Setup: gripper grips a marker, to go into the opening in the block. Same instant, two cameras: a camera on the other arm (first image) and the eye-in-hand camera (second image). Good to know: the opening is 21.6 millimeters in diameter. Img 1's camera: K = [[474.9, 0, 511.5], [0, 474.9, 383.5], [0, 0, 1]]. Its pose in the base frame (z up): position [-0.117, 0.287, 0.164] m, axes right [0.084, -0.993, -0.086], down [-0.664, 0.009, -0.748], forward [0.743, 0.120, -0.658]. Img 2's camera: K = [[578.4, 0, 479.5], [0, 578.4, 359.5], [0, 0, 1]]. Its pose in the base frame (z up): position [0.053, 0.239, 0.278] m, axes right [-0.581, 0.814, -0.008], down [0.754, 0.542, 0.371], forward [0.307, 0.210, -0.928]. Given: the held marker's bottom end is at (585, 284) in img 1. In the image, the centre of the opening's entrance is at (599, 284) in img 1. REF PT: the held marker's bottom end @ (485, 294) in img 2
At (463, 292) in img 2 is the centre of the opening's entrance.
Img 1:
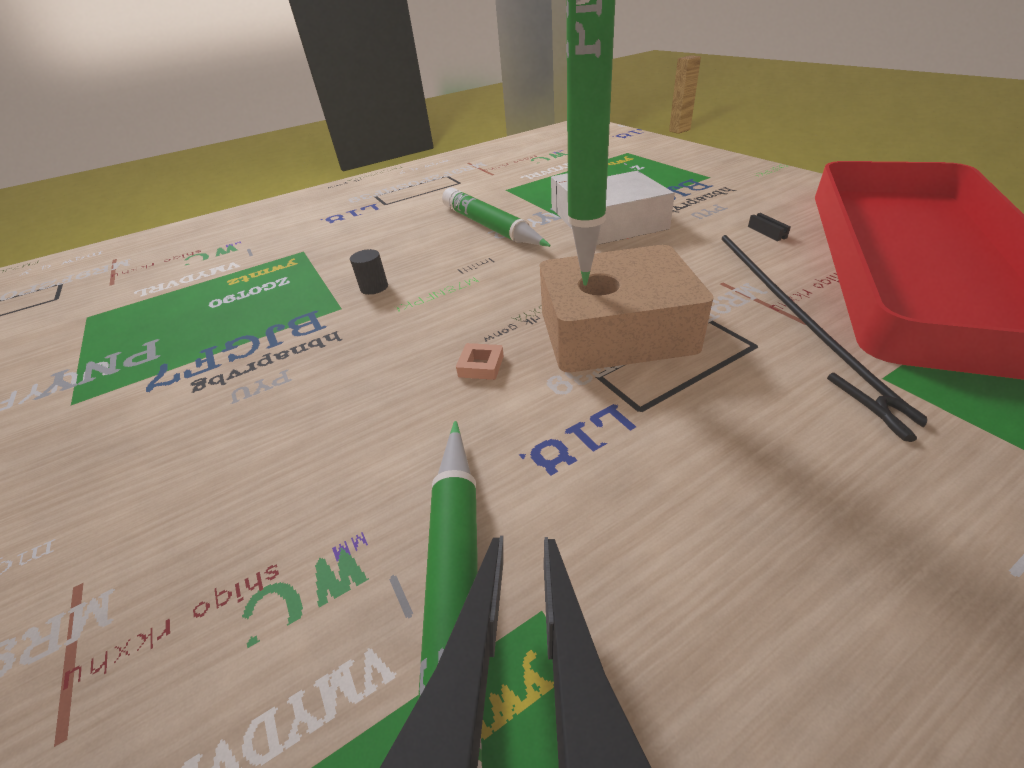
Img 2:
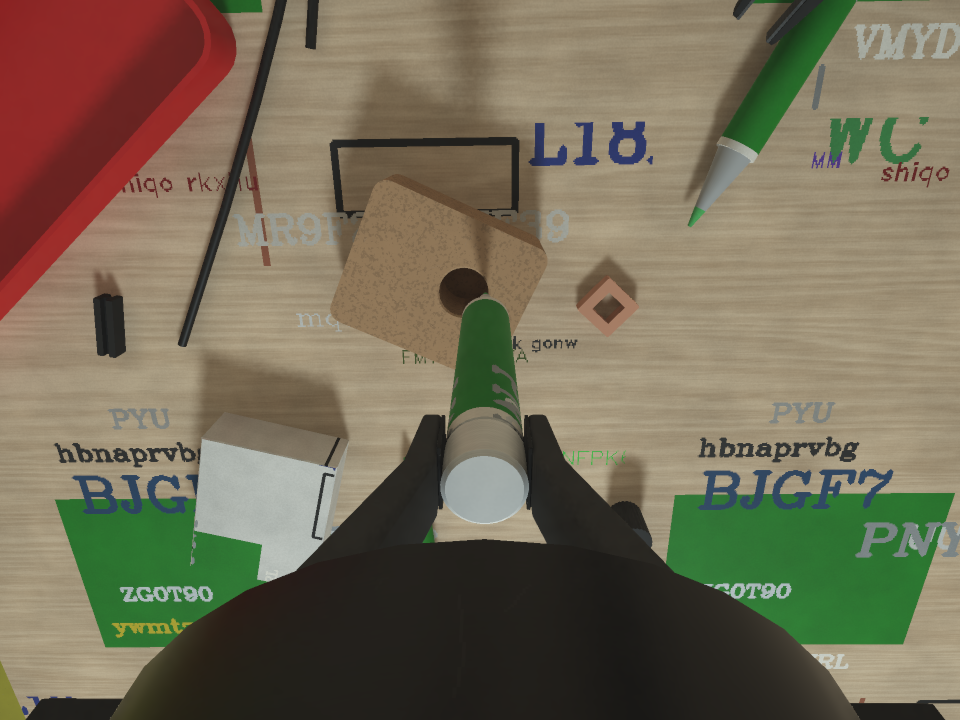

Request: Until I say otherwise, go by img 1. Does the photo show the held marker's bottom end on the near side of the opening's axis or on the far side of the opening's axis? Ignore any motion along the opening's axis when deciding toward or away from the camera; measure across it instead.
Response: Near side
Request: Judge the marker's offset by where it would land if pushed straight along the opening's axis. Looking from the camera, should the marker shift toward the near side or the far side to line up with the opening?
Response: Far side
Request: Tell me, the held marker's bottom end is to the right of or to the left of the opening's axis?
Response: Left
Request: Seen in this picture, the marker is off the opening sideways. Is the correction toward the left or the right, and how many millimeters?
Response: Toward the right, 7.4 mm
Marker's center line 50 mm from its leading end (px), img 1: (587, 187)
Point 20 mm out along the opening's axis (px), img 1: (600, 249)
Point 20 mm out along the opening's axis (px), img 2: (462, 305)
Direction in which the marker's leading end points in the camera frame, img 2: [0.01, -0.37, 0.93]
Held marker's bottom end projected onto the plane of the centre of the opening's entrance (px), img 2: (485, 292)
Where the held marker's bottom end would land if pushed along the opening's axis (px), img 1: (585, 289)
